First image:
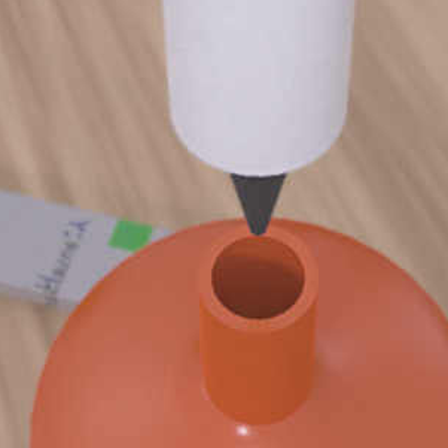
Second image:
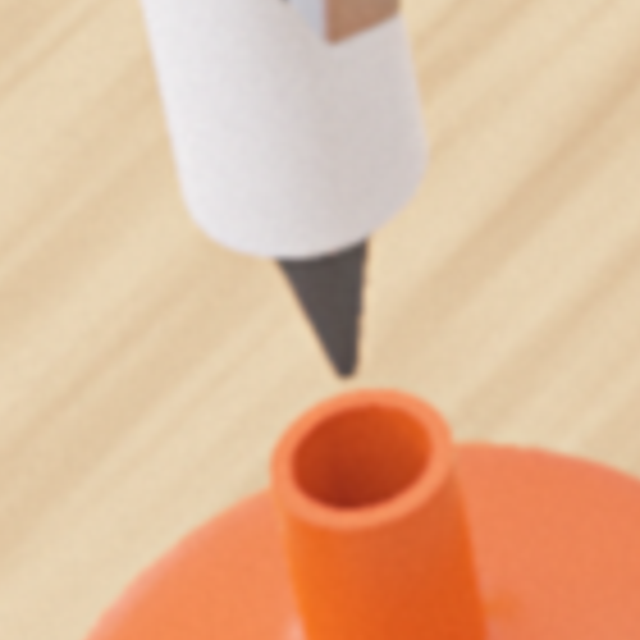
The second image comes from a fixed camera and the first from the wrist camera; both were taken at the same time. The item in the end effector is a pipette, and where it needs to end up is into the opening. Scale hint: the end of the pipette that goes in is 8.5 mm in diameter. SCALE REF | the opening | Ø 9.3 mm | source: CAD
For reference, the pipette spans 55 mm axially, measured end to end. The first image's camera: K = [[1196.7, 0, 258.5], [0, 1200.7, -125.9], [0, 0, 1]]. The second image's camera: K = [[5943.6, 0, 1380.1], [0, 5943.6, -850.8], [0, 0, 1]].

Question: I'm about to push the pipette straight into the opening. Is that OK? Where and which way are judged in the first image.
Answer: Yes. It's lined up and straight, so push it straight in.
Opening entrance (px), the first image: [258, 276]
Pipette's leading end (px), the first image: [258, 228]
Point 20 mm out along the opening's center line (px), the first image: [258, 149]
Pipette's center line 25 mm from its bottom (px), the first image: [258, 47]
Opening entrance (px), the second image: [361, 457]
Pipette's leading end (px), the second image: [346, 370]
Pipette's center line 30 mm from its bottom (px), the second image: [279, 29]
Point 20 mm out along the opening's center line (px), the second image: [318, 238]
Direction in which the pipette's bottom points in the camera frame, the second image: [0.04, 0.82, 0.58]
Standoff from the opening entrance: 7.9 mm
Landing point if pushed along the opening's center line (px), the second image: [363, 456]
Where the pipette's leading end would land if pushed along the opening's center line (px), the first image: [257, 275]
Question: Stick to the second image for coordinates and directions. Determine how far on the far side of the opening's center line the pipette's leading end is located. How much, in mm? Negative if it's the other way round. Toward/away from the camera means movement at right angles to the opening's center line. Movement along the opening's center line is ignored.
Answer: 0.1
